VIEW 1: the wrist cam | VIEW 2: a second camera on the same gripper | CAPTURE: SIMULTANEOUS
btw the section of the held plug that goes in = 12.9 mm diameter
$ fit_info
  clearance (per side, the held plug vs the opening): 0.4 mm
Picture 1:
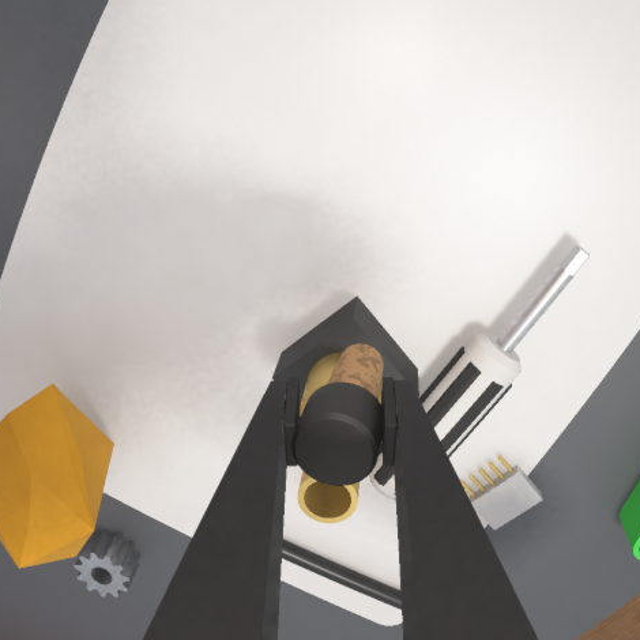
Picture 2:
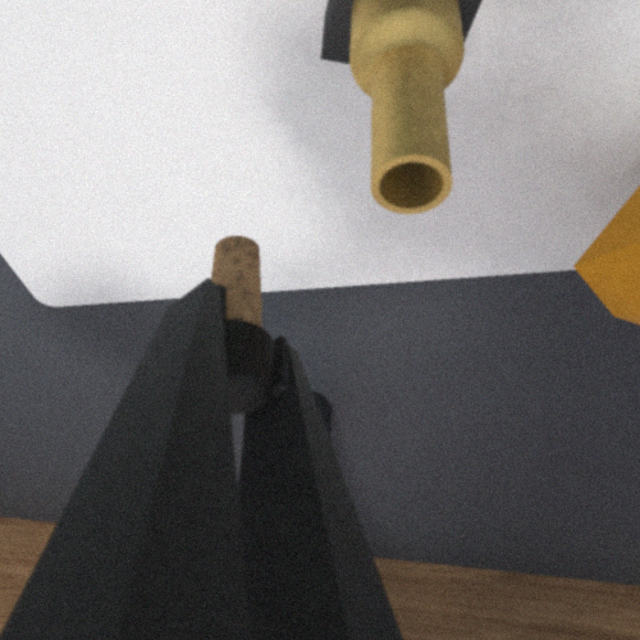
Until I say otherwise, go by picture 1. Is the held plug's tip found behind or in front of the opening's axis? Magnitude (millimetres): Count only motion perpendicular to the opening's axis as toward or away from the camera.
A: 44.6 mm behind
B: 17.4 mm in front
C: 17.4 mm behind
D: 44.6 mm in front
D
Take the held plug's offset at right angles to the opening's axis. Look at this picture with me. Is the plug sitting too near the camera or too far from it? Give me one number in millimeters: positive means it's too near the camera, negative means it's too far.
+44.6 mm
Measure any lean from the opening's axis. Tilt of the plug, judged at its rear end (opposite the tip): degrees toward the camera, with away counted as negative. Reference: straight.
-3°
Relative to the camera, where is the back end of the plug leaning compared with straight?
Away from the camera
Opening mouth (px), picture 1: [327, 499]
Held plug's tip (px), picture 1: [361, 364]
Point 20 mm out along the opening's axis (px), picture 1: [320, 543]
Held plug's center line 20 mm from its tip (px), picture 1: [349, 403]
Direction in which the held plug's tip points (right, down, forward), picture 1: [0.16, -0.45, 0.88]
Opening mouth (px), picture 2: [411, 186]
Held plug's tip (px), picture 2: [237, 250]
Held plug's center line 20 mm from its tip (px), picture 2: [234, 317]
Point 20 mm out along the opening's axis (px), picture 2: [413, 254]
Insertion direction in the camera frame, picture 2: [0.13, -0.78, 0.61]
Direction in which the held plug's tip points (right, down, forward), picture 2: [0.04, -0.81, 0.58]
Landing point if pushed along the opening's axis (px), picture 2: [238, 243]
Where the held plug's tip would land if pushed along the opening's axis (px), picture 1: [361, 360]
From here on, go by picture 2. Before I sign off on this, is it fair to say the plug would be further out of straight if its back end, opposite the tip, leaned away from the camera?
Yes
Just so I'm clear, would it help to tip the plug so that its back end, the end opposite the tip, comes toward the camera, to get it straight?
Yes
